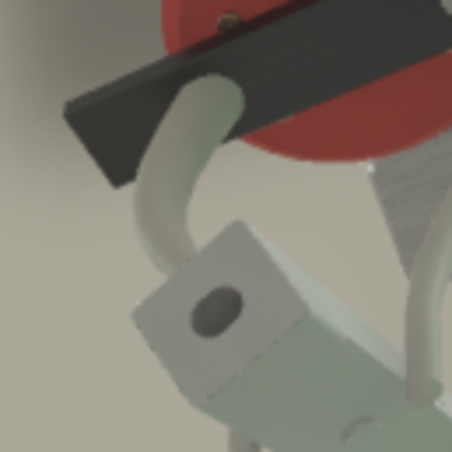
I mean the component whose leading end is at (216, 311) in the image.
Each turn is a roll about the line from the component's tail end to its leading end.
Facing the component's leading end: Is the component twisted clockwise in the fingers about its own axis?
No
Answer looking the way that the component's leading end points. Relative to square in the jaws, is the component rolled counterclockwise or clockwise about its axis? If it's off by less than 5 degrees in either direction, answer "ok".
Clockwise
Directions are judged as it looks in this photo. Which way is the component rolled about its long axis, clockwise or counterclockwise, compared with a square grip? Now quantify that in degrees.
24 degrees counterclockwise
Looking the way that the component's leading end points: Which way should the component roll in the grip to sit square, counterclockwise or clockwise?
Counterclockwise
